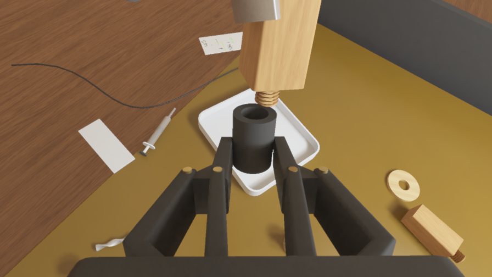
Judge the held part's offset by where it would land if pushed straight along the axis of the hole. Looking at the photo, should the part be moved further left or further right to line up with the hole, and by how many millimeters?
Further left, 6.5 mm

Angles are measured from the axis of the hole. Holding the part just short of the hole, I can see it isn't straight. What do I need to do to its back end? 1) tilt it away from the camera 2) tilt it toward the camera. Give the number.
1

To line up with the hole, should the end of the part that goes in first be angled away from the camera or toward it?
toward

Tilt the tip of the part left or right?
Right

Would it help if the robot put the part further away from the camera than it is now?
No
